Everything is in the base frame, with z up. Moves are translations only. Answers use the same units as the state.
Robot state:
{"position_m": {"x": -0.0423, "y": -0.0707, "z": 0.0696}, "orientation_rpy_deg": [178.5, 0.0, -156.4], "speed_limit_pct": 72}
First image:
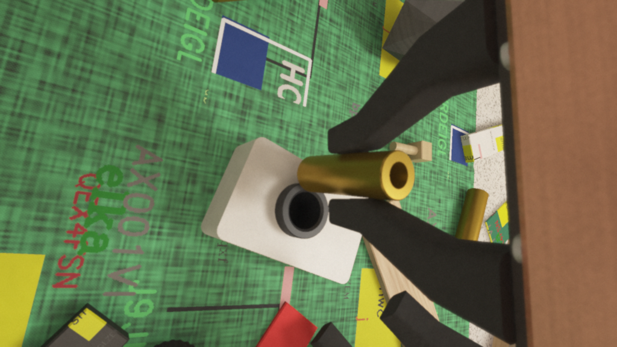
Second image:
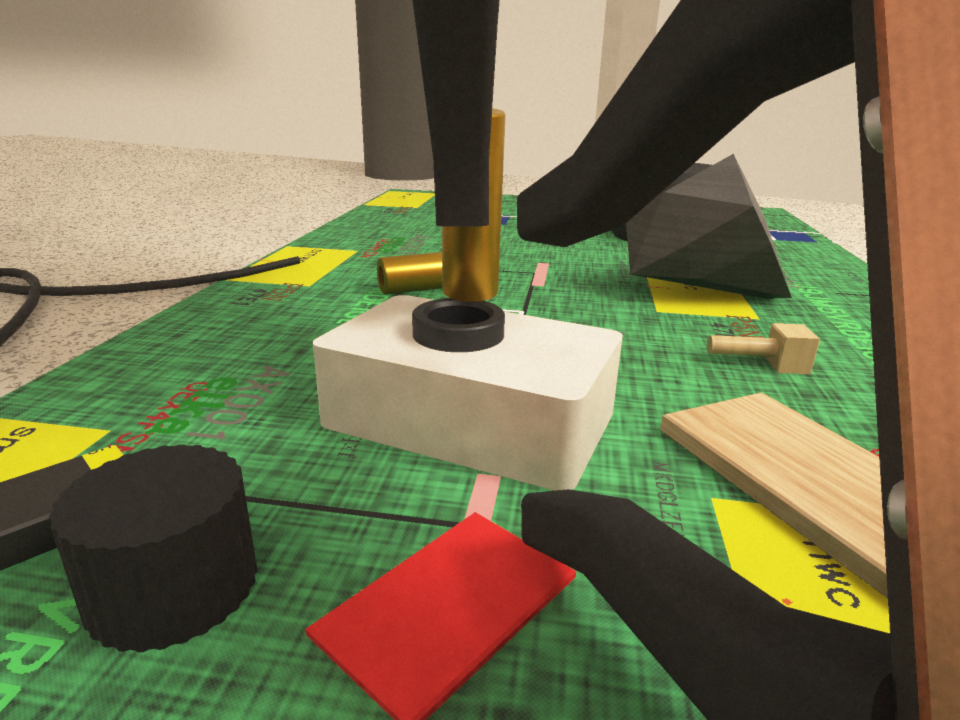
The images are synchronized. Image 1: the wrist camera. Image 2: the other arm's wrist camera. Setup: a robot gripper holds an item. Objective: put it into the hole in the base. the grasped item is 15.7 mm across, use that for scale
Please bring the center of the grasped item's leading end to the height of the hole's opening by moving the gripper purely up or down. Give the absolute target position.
{"x": -0.0423, "y": -0.0707, "z": 0.0688}
